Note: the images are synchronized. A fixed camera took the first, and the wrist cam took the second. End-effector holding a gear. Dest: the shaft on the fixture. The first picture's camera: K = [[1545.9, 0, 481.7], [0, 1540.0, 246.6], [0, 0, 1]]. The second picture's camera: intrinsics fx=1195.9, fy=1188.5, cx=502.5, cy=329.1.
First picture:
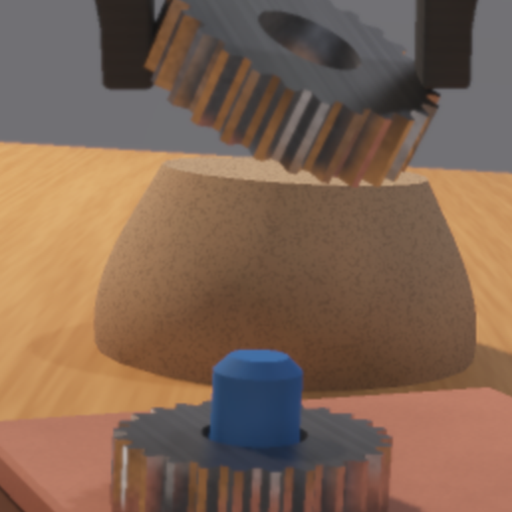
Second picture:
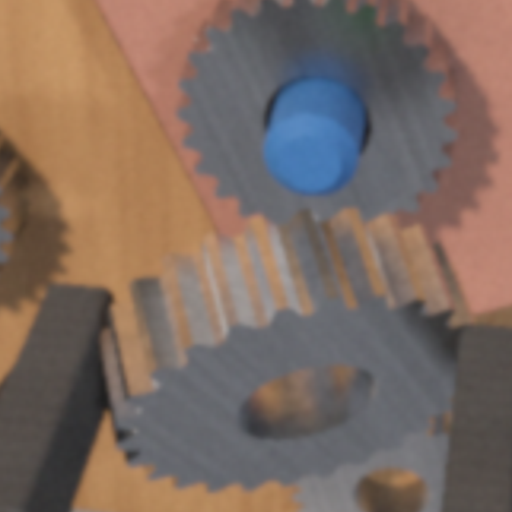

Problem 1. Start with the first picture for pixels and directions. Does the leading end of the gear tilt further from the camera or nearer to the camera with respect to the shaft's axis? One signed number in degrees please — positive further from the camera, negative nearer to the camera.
21

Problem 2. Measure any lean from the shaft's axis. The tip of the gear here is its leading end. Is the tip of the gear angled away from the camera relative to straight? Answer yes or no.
yes

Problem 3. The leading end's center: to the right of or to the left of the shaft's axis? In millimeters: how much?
right, 0.8 mm

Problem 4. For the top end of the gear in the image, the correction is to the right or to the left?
left

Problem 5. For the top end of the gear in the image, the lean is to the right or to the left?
right
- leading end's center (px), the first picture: (278, 105)
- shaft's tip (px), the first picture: (259, 355)
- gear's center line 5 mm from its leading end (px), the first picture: (294, 73)
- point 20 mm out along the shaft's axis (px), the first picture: (267, 206)
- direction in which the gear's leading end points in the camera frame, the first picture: [-0.45, 0.80, 0.40]
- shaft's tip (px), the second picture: (309, 164)
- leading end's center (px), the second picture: (284, 321)
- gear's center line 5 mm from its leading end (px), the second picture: (295, 362)
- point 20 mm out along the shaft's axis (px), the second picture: (290, 251)
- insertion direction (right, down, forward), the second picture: [-0.03, -0.60, 0.80]
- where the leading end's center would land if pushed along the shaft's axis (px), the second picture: (316, 164)
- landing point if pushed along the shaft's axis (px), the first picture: (265, 355)
